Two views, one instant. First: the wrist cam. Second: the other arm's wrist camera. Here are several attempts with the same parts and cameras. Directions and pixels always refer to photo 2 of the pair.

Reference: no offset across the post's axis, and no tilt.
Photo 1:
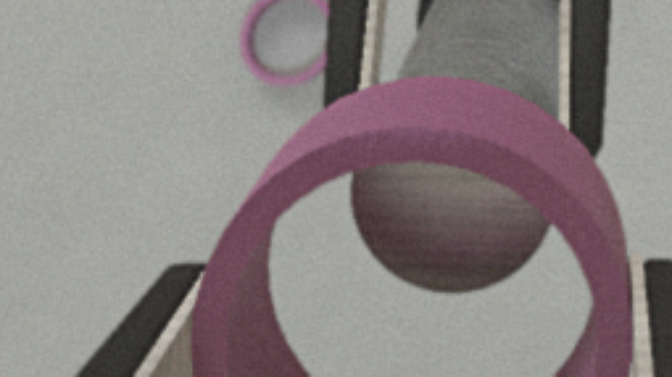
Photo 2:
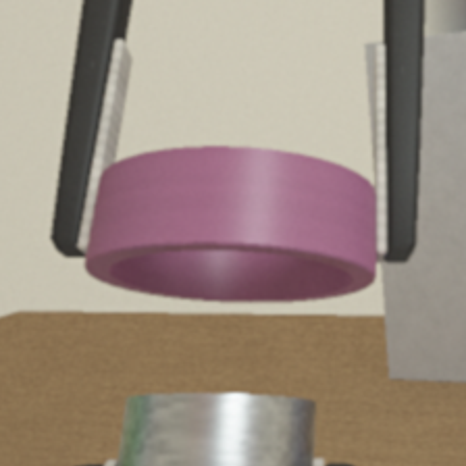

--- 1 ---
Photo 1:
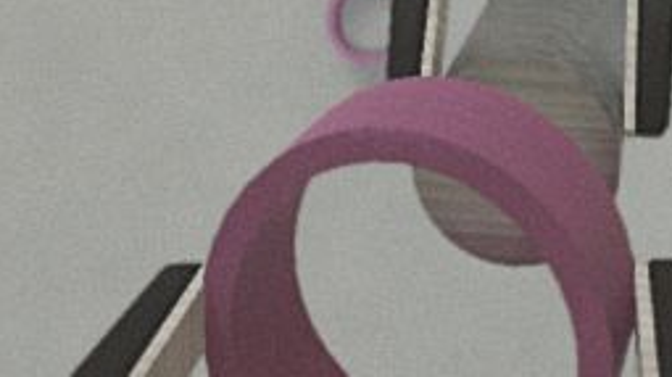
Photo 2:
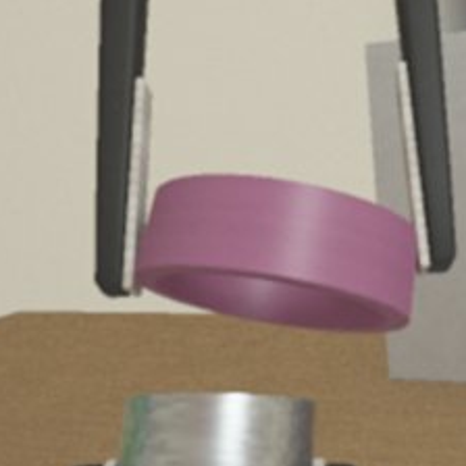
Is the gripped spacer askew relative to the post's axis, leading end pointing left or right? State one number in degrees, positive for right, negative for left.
-7.5

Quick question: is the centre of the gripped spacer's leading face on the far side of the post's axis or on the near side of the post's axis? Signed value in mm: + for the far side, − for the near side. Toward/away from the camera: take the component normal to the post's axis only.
4.5
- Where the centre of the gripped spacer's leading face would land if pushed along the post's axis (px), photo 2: (265, 403)

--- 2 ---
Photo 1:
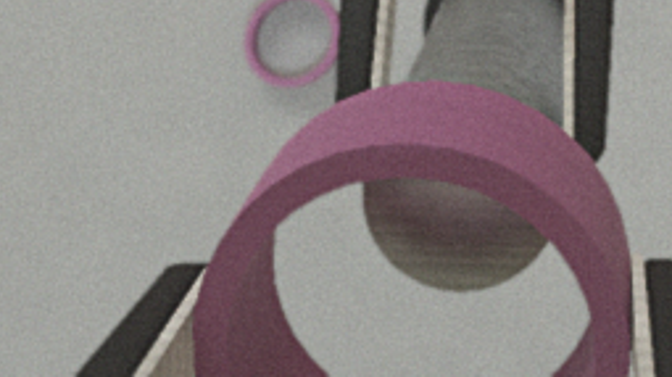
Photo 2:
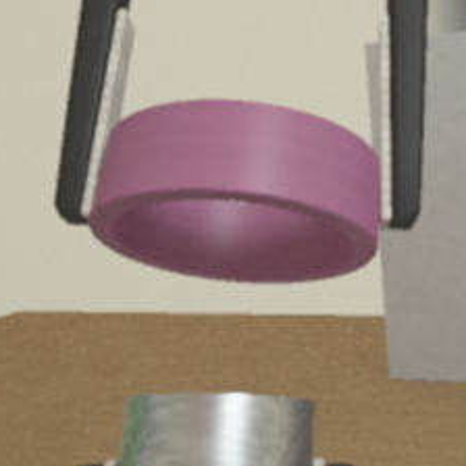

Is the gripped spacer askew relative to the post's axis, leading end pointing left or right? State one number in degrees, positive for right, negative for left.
-2.9

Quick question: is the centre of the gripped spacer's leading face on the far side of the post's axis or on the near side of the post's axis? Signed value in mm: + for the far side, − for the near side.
-2.7
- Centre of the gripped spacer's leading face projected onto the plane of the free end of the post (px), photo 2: (221, 399)

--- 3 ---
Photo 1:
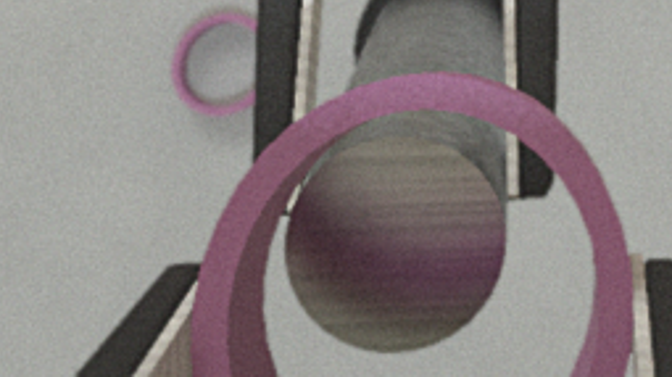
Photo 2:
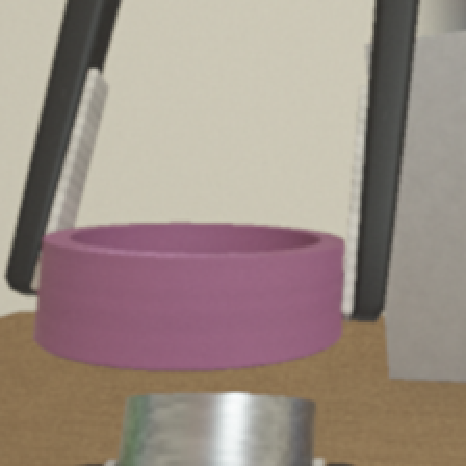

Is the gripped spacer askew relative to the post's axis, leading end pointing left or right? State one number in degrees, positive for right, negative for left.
2.0

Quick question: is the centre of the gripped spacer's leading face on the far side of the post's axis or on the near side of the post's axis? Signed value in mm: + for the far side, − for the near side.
-0.2
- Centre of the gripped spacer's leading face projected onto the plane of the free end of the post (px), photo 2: (185, 399)

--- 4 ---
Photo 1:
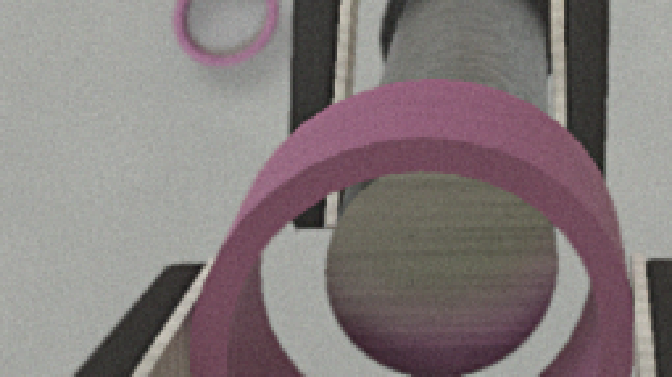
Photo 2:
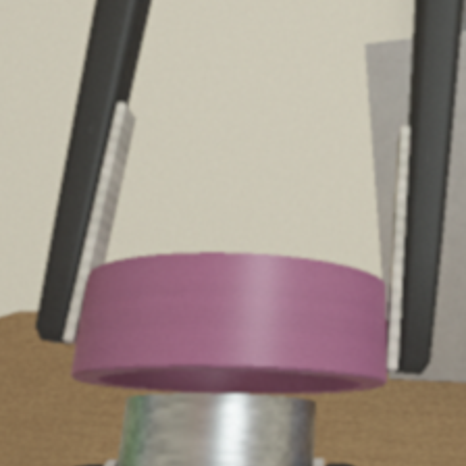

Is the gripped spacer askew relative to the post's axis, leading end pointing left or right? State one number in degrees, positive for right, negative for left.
0.1

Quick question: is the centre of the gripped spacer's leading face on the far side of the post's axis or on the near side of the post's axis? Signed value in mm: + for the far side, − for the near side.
-1.9
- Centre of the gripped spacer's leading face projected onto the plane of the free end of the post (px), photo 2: (230, 399)

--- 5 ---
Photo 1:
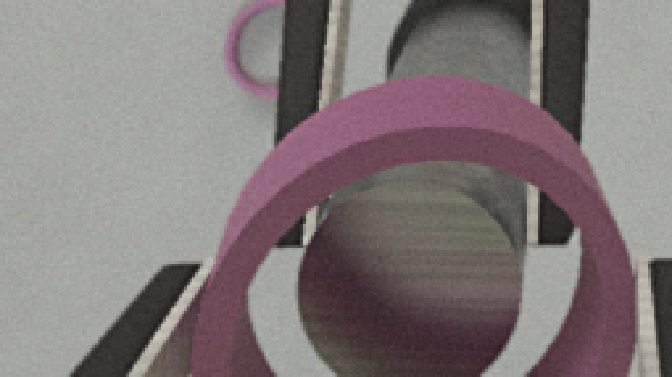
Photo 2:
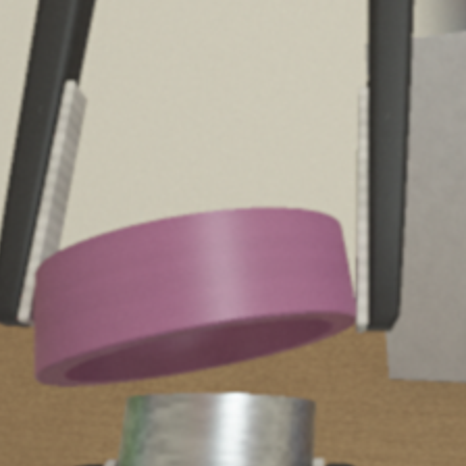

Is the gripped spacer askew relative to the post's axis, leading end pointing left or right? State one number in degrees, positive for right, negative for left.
11.6

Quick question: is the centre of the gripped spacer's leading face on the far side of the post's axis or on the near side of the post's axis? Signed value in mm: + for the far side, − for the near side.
-5.7
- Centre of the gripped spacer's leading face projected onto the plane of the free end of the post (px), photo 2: (200, 397)
